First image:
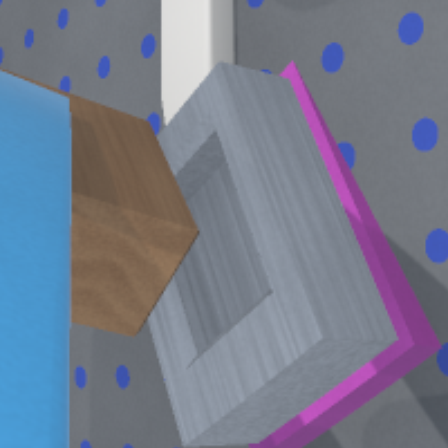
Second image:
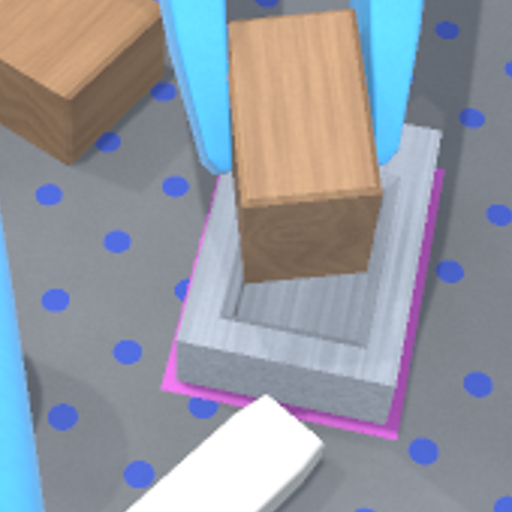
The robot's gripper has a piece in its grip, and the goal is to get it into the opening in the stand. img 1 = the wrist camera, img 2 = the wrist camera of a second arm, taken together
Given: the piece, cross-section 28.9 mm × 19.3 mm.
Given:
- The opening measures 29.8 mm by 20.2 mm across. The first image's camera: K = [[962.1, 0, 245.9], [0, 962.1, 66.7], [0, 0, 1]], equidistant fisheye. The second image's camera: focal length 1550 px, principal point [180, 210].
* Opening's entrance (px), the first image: [196, 239]
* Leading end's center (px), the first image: [146, 225]
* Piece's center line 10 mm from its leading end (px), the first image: [85, 207]
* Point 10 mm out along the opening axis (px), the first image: [142, 233]
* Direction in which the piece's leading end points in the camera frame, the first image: [0.82, 0.33, 0.47]
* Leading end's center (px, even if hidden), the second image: [294, 194]
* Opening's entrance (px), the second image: [312, 244]
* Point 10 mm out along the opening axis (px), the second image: [316, 213]
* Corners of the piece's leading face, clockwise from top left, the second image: [231, 123], [339, 112], [360, 269], [249, 280]
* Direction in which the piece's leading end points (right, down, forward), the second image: [0.05, 0.36, 0.93]
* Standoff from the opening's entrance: 11.9 mm
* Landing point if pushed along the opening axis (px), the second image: [290, 232]
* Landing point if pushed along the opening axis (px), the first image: [212, 233]

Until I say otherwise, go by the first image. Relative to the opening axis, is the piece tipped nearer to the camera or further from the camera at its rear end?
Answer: Further

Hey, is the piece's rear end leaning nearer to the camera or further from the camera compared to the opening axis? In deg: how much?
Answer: 6 deg further

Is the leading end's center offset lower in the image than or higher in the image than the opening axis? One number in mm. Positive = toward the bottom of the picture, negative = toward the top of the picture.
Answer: -1.3

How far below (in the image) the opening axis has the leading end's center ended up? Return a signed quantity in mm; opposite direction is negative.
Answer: -1.3

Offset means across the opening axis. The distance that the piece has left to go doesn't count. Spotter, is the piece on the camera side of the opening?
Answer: Yes

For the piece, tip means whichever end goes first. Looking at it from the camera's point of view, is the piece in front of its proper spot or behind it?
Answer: front

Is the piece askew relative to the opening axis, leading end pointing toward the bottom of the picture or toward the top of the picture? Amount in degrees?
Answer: 8 deg down

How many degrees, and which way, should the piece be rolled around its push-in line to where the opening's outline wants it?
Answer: 18° clockwise.

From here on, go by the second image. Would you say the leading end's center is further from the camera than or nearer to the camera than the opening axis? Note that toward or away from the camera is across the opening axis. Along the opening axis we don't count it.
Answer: Further
